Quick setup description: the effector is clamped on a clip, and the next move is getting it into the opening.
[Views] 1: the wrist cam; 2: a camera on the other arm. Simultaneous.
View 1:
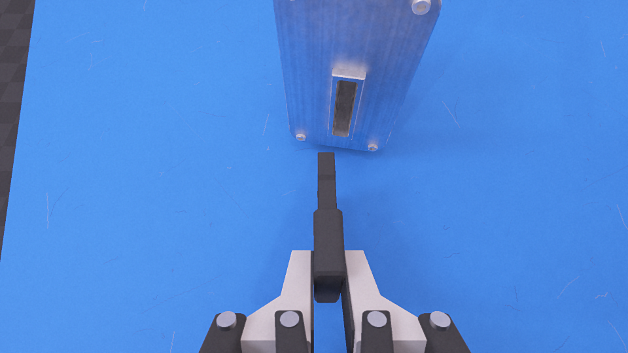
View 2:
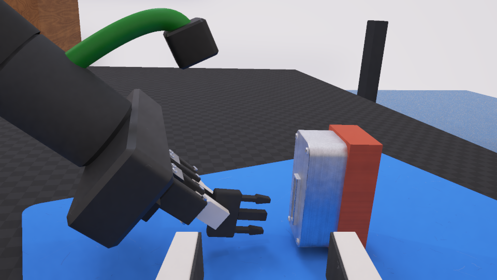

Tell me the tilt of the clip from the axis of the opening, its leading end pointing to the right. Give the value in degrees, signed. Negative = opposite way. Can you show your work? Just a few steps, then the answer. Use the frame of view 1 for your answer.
Leading end at [325, 175]
30 mm back along its center line: [326, 247]
If it were straight, that would be at [312, 250]
The difference has a component of 13.5 px to the right
At about 2.84 px/mm, that's 13.5 / 2.84 = 4.8 mm
Its back end leans asin(4.8 / 30) = 9° that way, so its leading end points to the left
Final answer: -9
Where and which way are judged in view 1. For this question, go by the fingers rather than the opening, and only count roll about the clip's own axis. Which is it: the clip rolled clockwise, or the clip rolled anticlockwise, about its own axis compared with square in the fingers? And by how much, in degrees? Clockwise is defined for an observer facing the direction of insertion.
Anticlockwise, 1 degree
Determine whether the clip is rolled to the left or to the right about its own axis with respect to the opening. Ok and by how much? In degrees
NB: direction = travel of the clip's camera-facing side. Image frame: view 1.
Left, 1 degree
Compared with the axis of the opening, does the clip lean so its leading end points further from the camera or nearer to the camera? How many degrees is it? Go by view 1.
Further, 9 degrees
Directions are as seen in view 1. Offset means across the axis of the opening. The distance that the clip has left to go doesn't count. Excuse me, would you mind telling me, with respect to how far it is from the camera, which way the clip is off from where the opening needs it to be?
Too far from the camera
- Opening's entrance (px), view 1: [343, 112]
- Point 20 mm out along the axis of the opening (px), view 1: [336, 158]
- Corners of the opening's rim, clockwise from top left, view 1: [337, 79], [358, 82], [348, 137], [331, 135]
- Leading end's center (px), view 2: [265, 215]
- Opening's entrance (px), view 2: [293, 199]
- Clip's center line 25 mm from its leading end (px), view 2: [235, 213]
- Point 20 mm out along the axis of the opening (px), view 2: [267, 199]
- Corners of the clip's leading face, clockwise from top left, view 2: [268, 195], [270, 199], [263, 234], [260, 230]
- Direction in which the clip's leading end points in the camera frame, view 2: [0.95, 0.11, 0.30]
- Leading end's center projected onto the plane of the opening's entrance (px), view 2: [290, 215]
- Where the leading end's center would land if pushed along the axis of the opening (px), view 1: [332, 132]
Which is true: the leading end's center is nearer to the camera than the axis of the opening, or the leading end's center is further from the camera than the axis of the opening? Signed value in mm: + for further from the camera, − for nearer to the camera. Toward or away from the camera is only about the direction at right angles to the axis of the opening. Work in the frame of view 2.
+10.5
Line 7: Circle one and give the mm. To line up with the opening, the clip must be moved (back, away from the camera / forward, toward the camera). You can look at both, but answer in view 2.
Forward, toward the camera, 10.5 mm
